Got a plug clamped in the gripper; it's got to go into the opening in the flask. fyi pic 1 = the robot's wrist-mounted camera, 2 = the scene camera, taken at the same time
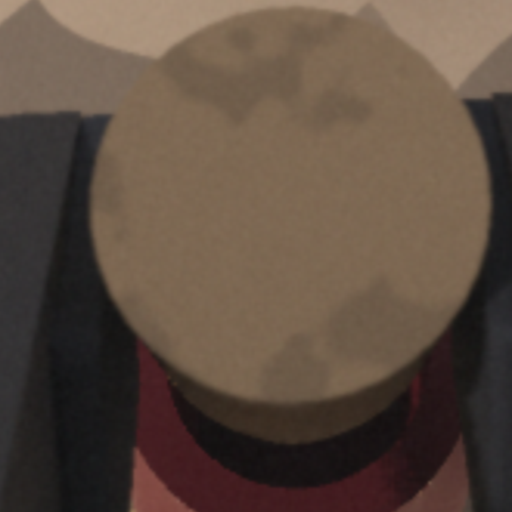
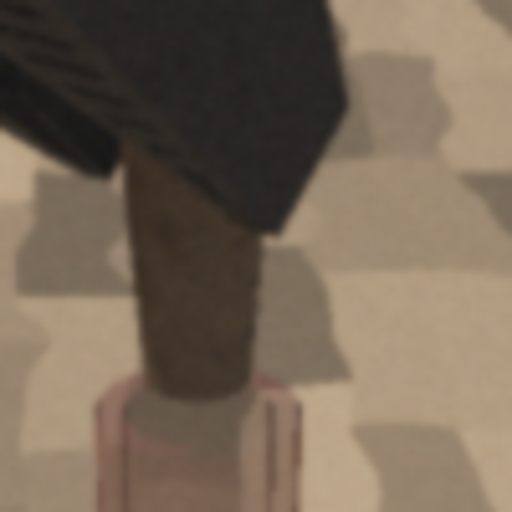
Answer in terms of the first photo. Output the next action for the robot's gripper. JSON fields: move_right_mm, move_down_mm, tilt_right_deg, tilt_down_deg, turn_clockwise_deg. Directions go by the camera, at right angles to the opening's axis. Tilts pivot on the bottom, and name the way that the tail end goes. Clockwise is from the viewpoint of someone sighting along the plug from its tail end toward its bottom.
{"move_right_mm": 0.1, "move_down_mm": 0.0, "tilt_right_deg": 0, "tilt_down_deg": 0, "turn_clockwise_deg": 0}
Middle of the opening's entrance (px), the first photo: [297, 351]
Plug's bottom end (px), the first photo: [295, 343]
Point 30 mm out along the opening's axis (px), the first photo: [295, 265]
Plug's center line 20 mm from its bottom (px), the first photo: [293, 287]
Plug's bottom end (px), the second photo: [197, 376]
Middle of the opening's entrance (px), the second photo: [198, 409]
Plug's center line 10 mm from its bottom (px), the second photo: [196, 283]
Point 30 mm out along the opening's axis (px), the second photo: [196, 121]
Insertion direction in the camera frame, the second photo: [-0.03, 0.86, 0.51]
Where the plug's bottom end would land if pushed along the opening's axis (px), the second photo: [197, 409]
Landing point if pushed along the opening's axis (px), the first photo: [295, 351]
